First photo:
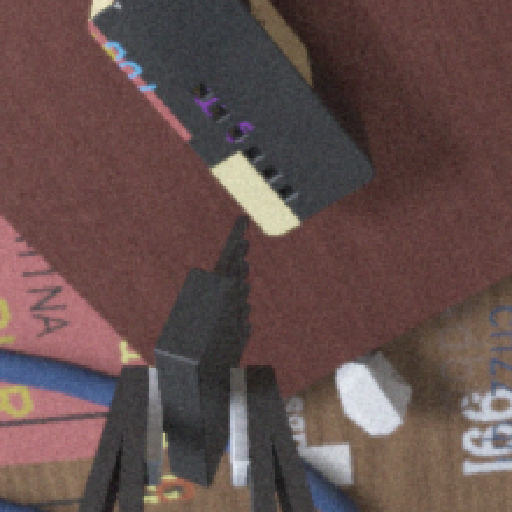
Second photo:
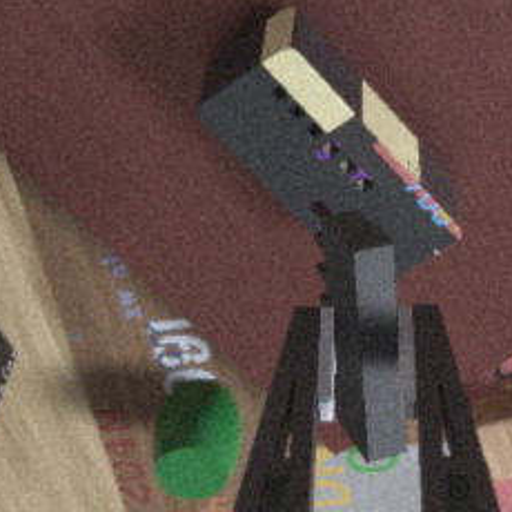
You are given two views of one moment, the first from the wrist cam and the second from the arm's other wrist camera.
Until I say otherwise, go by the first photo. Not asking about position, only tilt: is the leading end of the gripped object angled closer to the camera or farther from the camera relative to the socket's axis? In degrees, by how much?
Closer, 15°
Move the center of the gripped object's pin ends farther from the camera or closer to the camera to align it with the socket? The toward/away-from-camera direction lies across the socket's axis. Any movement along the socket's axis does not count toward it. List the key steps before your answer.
The first photo: leading end at (245, 274), socket at (245, 144)
The second photo: leading end at (322, 282), socket at (322, 140)
Let g be the gap along the axis, d the offset away from the first photo's camera, and s the offset to the right in the first photo
s ≈ -1.2 mm
In the first photo it looks 18.8 mm out along the axis: 0.53 g + 0.85 d = 18.8
In the second photo it looks 21.9 mm out along the axis: 0.57 g - 0.81 d + 0.13 s = 21.9
Solving: g = 37.2 mm, d = -1.1 mm
Answer: Farther
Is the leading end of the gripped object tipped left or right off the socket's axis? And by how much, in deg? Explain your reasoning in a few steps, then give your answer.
Leading end at (245, 274)
20 mm back along its center line: (196, 391)
If it were straight, that would be at (251, 371)
The difference has a component of 56.6 px left
At about 7.57 px/mm, that's 56.6 / 7.57 = 7.5 mm
Its rear end leans asin(7.5 / 20) = 22° that way, so its leading end points right
Answer: Right, 22°
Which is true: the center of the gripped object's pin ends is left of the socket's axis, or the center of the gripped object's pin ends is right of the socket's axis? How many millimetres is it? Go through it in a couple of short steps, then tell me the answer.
Leading end at (245, 274), socket at (245, 144)
Gap along the axis ≈ 37.3 mm
Pushed straight in, it lands at (238, 138)
Its miss has a component of 7.0 px left
Scale that way ≈ 5.78 px/mm
Offset = 7.0 / 5.78 = 1.2 mm
Answer: Left, 1.2 mm
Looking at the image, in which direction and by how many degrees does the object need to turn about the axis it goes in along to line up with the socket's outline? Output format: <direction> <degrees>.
counterclockwise 37
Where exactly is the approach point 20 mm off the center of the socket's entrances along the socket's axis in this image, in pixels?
(249, 211)
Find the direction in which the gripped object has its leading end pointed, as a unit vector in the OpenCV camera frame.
[0.36, -0.64, 0.68]
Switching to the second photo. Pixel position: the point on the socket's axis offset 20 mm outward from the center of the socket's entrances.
(318, 207)
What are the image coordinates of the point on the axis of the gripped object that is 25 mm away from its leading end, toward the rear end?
(380, 354)
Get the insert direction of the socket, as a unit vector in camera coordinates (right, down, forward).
[0.00, -0.44, 0.90]
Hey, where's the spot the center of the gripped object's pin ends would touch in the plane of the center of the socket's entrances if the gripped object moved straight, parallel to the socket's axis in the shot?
(329, 145)
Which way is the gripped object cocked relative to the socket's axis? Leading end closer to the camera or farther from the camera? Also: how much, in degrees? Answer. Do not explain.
Farther, 18°
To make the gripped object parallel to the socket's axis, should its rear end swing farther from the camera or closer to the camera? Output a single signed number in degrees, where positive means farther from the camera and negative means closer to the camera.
18
